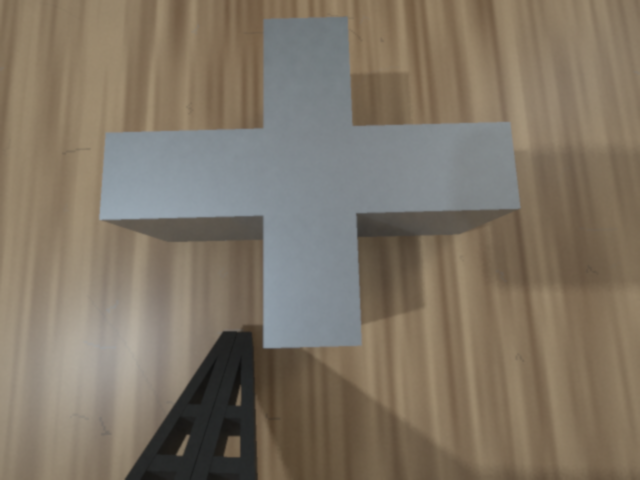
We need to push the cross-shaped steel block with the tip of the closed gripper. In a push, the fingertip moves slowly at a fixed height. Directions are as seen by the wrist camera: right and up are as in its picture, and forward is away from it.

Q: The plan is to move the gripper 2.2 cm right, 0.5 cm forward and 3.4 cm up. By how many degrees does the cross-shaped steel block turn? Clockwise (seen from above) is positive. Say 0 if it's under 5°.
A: -21
